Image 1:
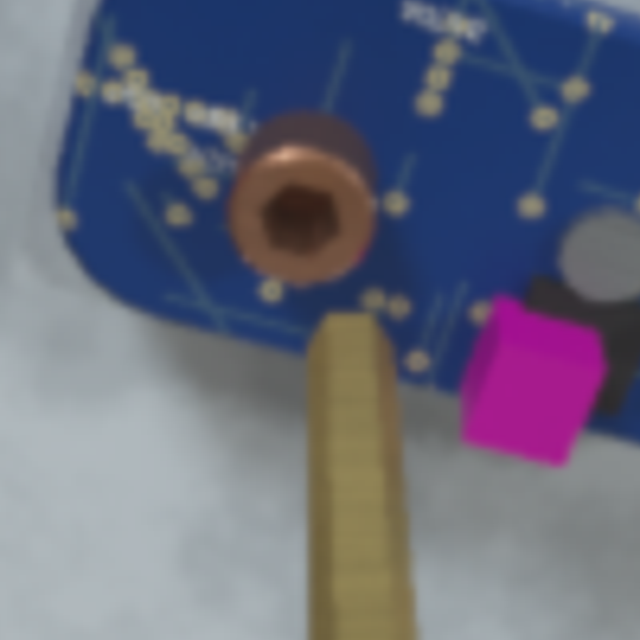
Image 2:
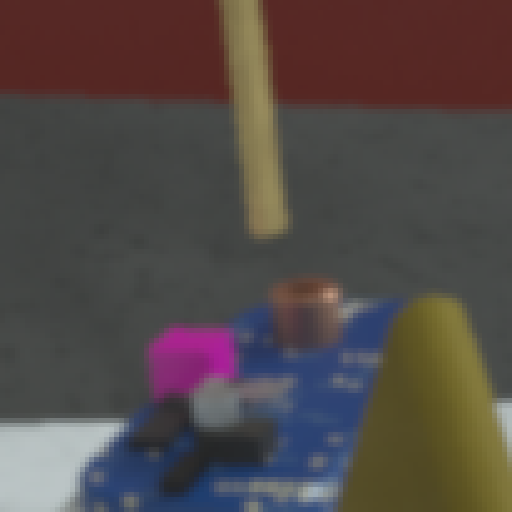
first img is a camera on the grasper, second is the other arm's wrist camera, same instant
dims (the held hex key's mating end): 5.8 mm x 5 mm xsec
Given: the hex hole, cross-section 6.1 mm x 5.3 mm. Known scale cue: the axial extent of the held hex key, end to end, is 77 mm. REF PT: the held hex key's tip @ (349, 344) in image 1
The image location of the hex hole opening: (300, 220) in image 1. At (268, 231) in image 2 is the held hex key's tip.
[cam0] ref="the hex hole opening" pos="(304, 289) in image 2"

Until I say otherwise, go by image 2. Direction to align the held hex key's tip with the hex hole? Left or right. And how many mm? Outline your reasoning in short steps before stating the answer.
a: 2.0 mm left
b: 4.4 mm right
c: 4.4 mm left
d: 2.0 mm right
Tip at (268, 231), hex hole at (304, 289)
Gap along the axis ≈ 10.5 mm
Pushed straight in, it lands at (275, 299)
Its miss has a component of 29.6 px left
Scale that way ≈ 6.79 px/mm
Offset = 29.6 / 6.79 = 4.4 mm
Final answer: b

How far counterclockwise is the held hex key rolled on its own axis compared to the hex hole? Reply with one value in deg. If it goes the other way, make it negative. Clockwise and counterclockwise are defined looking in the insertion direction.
16

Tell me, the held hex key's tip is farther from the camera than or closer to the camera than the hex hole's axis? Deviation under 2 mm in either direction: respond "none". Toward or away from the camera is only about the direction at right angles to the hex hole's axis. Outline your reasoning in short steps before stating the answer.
Image 2: tip at (268, 231), hex hole at (304, 289)
Image 1: tip at (349, 344), hex hole at (300, 220)
Let g be the gap along the axis, d the offset away from image 2's camera, and s the offset to the right in image 2
s ≈ -4.4 mm
In image 2 it looks 8.9 mm out along the axis: 0.95 g + 0.32 d = 8.9
In image 1 it looks 4.2 mm across the axis (right is positive): -0.98 d - 0.2 s = 4.2
Solving: g = 10.5 mm, d = -3.4 mm
Final answer: Closer

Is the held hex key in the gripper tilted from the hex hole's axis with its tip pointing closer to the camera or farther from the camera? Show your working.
If it were straight, the held hex key would be seen about 74° from end-on
It's seen about 71° from end-on
Its tail end leans 74 - 71 = 3° closer to the camera, so its tip points farther from the camera
Final answer: Farther

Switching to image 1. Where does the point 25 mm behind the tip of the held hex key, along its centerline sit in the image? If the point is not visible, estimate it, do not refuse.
(360, 575)

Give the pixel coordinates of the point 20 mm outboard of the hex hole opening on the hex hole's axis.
(282, 361)

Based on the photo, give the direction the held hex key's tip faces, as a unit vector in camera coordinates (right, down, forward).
[-0.07, -0.58, 0.81]

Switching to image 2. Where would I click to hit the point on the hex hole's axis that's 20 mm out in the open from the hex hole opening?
(291, 159)

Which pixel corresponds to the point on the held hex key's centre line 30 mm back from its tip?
(244, 29)

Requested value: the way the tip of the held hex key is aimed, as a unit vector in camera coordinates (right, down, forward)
[0.16, 0.98, 0.15]

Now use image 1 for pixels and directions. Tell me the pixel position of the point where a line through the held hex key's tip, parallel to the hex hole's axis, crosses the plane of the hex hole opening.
(353, 273)

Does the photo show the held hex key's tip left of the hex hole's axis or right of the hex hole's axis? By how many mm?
Right, 4.1 mm

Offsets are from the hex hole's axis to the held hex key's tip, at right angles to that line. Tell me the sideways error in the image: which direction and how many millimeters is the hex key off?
Right, 4.1 mm

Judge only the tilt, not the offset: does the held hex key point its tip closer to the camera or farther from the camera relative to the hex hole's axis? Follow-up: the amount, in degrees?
0 degrees

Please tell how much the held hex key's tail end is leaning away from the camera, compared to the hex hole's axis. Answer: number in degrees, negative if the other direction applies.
0
